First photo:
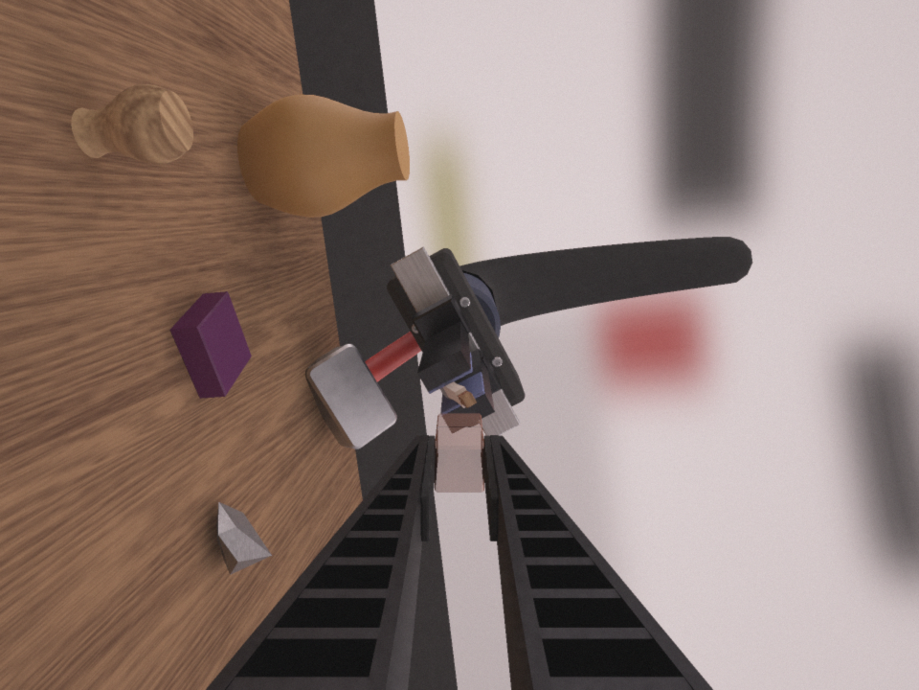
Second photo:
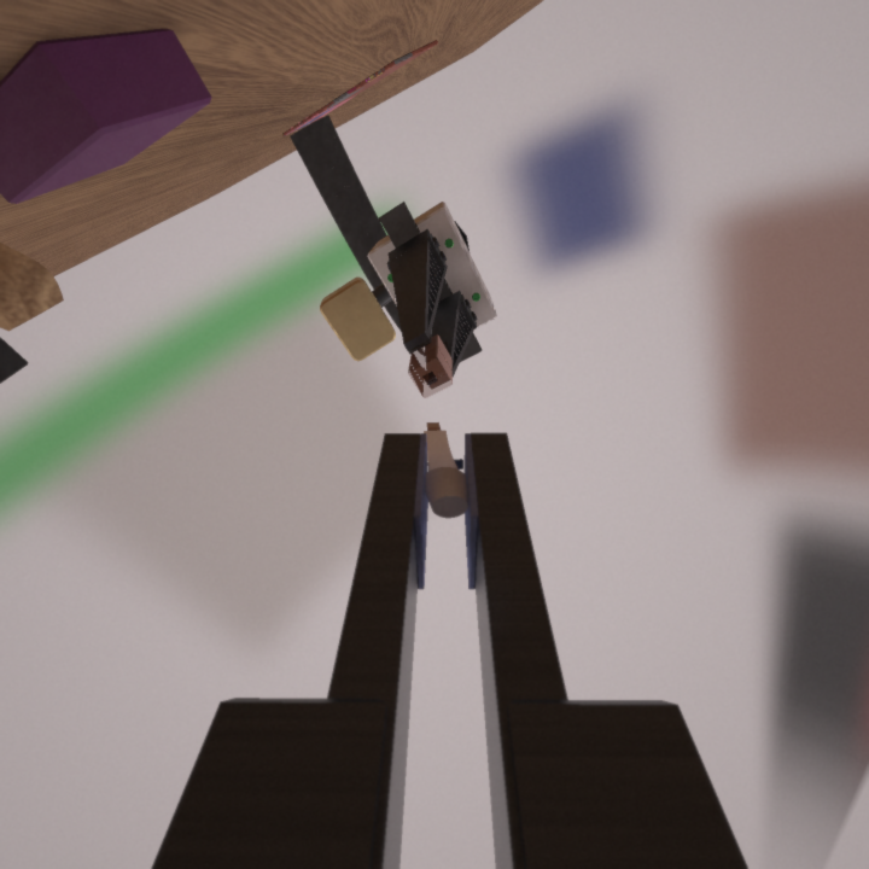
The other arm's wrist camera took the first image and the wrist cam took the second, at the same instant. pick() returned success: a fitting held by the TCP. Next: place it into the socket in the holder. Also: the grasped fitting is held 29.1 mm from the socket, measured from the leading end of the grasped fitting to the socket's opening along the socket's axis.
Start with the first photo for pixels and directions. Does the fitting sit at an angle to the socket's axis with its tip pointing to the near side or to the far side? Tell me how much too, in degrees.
near side, 11°
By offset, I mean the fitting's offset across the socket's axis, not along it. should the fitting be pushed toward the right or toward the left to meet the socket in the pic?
toward the left
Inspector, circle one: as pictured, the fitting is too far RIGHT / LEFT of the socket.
Right
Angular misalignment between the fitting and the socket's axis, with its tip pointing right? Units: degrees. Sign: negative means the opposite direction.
10
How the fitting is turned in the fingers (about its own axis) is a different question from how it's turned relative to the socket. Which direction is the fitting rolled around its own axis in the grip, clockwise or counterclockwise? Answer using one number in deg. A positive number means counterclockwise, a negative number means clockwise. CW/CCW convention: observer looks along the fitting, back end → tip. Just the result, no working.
1
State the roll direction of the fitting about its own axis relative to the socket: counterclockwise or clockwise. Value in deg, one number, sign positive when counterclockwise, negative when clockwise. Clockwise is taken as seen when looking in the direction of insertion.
-28
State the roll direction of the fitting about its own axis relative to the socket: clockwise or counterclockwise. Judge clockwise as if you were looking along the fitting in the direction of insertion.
clockwise
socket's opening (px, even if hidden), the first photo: (459, 433)
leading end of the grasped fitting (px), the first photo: (469, 400)
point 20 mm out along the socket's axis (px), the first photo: (459, 410)
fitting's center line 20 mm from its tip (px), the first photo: (458, 394)
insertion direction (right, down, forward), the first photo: [0.00, 0.22, -0.98]
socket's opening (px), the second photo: (430, 378)
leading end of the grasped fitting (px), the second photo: (432, 428)
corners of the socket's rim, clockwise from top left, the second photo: (422, 376), (432, 371), (438, 380), (428, 386)
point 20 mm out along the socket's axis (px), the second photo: (428, 405)
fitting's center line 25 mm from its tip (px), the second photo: (438, 455)
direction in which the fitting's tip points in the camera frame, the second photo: [-0.06, -0.31, 0.95]
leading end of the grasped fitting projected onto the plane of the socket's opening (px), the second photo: (434, 386)
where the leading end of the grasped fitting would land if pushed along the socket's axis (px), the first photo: (471, 433)
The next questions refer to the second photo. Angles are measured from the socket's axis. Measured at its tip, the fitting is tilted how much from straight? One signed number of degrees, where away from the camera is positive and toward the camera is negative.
+14°
